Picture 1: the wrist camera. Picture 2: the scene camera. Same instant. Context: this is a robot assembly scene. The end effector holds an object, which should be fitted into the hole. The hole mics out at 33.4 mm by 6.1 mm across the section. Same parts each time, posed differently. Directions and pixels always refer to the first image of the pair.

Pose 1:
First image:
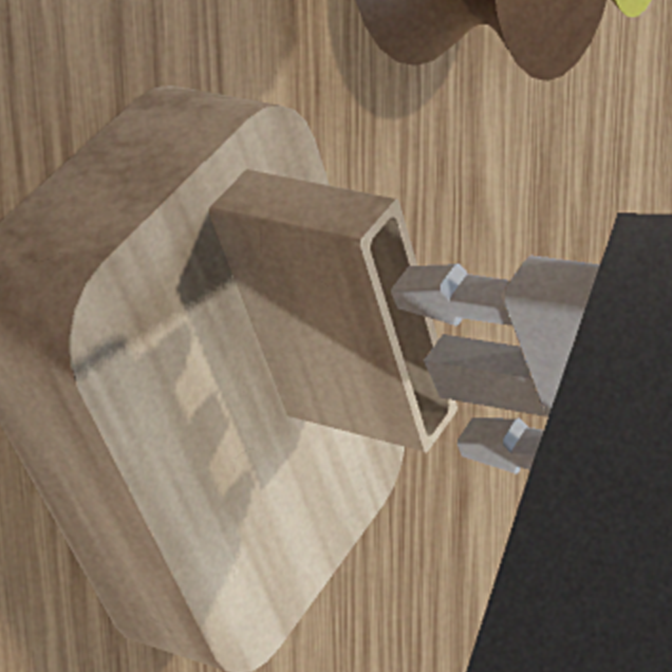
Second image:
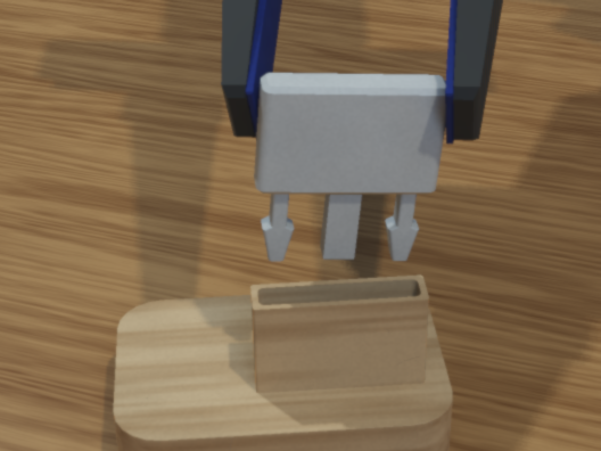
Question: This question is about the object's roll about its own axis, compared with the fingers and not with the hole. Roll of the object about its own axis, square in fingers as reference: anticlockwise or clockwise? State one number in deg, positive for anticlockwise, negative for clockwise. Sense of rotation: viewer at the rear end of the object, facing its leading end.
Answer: 15
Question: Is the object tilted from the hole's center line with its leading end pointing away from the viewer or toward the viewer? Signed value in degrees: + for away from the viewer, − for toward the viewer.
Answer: 4
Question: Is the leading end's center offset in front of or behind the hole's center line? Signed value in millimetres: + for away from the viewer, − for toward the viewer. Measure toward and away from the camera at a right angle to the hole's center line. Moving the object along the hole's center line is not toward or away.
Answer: -3.0
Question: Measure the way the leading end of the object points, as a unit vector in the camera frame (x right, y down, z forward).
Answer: [-0.90, -0.15, 0.42]

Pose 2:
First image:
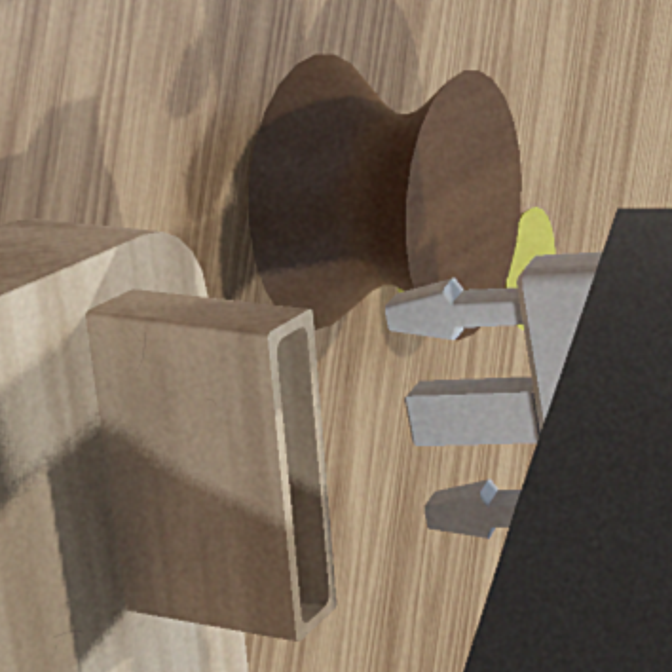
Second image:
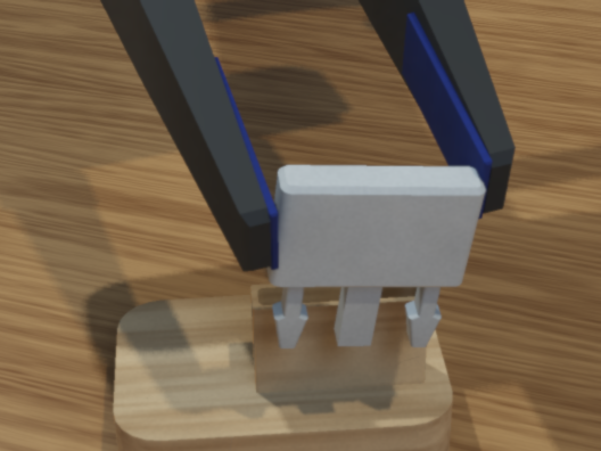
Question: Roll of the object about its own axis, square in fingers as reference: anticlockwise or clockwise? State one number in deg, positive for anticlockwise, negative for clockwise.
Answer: -10
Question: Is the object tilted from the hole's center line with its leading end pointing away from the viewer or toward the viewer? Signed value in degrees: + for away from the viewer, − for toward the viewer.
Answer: -4
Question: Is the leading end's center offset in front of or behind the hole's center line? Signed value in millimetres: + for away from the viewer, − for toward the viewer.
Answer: 17.8
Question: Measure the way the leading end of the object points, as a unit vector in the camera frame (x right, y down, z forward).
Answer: [-0.98, 0.03, 0.21]

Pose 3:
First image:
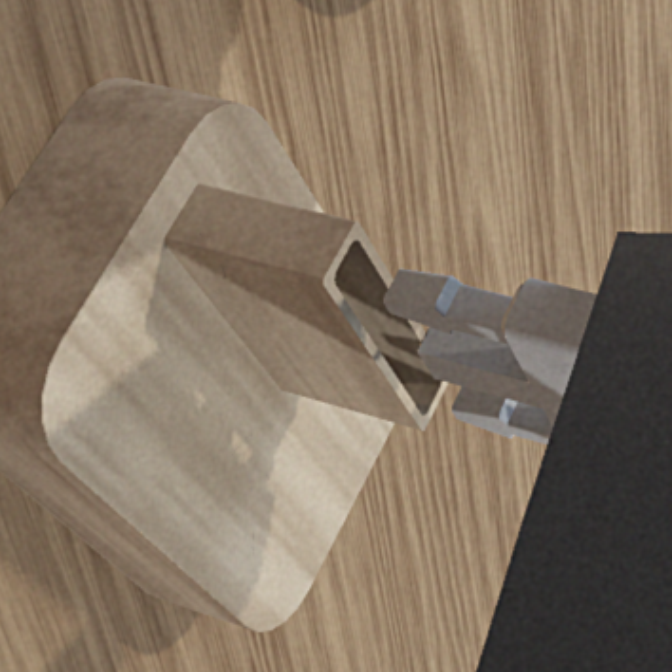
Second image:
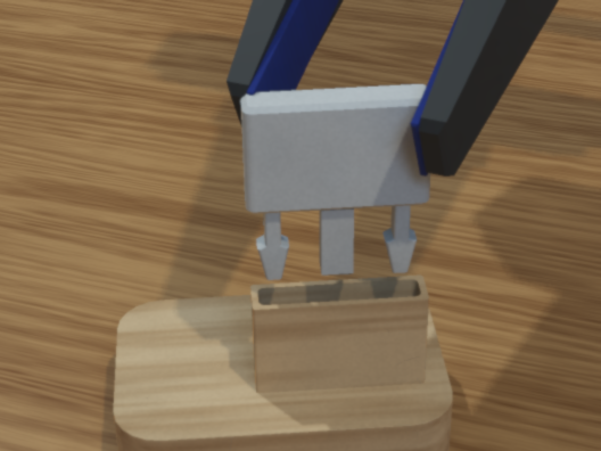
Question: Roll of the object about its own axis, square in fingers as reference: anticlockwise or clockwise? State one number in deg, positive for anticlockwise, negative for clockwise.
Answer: 29
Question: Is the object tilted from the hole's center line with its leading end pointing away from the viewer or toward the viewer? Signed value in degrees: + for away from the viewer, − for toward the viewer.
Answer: 0
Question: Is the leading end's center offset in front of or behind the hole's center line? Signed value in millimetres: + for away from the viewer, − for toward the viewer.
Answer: 0.4
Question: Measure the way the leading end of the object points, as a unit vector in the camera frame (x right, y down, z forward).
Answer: [-0.91, -0.24, 0.33]
